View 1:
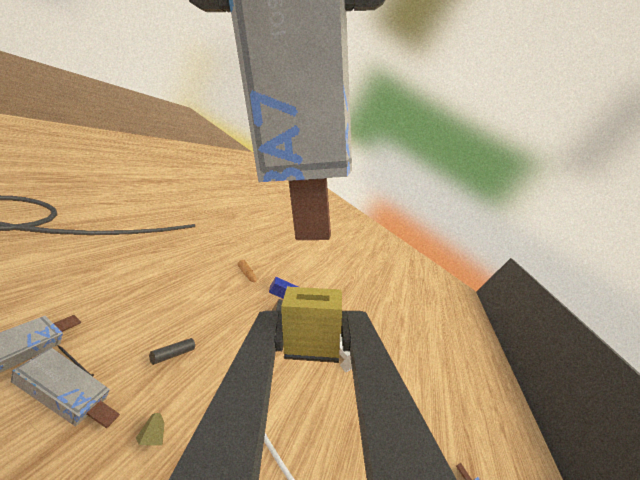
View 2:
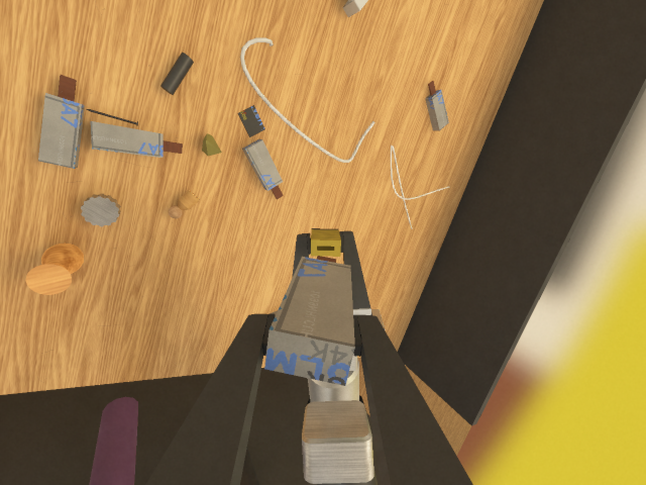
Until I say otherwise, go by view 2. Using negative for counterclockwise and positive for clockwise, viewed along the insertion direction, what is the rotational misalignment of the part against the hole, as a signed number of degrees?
+8.0°
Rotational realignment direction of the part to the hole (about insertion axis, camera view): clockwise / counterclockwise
counterclockwise
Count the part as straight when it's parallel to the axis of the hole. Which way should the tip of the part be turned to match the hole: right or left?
Left
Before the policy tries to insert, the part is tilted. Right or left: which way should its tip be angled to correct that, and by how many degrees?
Left, 5.6 degrees
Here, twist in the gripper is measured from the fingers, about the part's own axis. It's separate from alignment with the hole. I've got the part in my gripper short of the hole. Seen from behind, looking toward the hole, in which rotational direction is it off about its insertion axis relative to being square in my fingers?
Clockwise
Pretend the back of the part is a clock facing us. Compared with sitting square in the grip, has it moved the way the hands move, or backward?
It has moved the way the hands move, 8.2°.
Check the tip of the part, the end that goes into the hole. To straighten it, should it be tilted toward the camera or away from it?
Toward the camera
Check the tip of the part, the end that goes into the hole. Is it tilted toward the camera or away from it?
Away from it
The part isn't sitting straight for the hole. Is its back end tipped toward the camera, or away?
Toward
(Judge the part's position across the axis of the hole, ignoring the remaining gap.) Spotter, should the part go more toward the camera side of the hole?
No
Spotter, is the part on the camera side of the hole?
Yes
